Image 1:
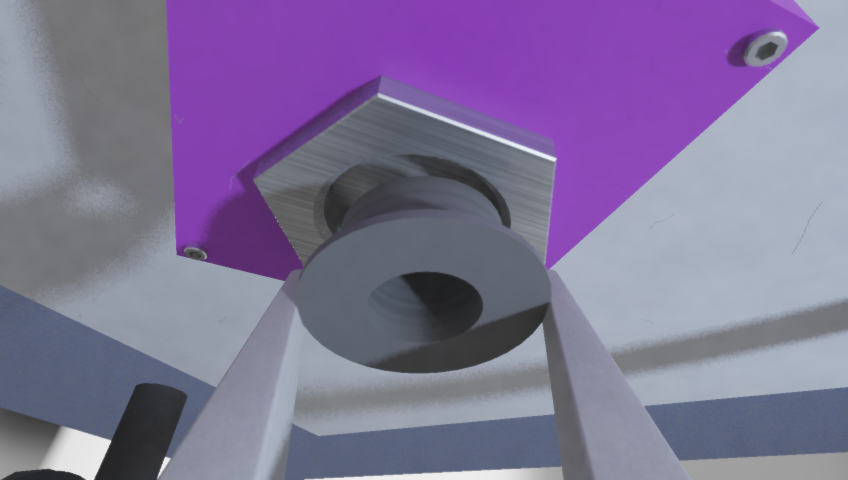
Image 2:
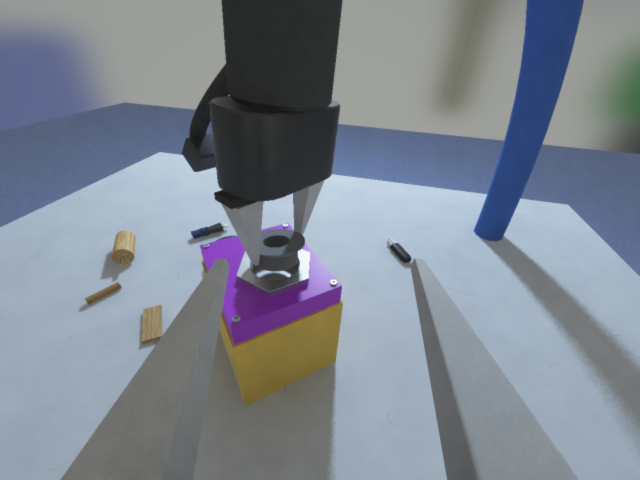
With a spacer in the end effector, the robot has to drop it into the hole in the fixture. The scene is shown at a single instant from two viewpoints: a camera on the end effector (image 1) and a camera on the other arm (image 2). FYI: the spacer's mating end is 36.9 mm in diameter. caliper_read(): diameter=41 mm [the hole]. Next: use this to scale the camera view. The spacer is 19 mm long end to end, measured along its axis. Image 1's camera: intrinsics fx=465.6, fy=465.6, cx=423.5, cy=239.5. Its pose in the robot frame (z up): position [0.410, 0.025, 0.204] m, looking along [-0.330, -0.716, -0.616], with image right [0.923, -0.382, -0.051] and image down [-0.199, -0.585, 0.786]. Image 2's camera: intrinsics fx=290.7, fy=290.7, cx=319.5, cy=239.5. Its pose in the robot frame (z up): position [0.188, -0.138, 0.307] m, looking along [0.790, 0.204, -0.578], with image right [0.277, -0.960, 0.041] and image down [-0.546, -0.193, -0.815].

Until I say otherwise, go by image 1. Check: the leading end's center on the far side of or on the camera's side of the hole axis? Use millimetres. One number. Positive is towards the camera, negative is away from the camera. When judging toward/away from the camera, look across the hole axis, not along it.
-1

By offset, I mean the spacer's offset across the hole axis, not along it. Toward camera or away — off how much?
1 mm away from the camera.

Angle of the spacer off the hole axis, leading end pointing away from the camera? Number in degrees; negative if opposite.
7

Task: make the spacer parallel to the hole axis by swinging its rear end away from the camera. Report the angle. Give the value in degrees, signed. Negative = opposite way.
7

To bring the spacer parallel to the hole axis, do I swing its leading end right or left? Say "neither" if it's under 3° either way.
right

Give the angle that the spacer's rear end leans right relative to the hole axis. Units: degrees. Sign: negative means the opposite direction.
4
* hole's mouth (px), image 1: (411, 228)
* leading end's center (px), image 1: (421, 240)
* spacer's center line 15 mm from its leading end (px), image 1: (423, 292)
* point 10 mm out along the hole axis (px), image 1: (408, 263)
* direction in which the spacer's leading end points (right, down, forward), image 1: [-0.03, -0.71, 0.71]
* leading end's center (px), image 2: (278, 260)
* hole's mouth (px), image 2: (275, 263)
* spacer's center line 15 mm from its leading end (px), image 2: (276, 245)
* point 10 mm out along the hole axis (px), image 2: (274, 254)
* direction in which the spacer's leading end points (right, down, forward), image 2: [0.00, 0.89, 0.46]
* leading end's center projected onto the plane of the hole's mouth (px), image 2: (278, 262)
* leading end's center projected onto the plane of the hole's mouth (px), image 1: (422, 231)
